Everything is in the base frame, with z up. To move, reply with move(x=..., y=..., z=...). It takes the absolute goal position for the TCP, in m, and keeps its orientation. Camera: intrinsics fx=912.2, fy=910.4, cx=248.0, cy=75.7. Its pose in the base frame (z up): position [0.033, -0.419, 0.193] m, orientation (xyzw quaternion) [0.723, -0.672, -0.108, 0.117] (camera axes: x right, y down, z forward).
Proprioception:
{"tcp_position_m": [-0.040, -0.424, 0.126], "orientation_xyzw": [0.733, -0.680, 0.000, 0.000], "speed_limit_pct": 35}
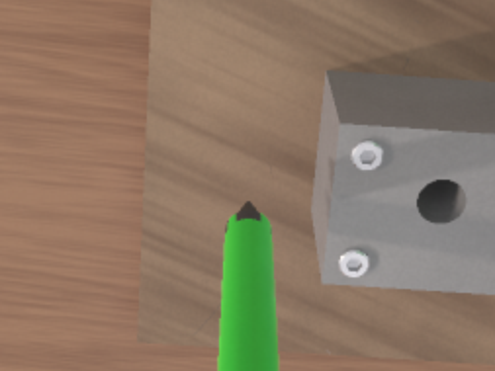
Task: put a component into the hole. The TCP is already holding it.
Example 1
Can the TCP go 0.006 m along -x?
move(x=-0.046, y=-0.424, z=0.126)
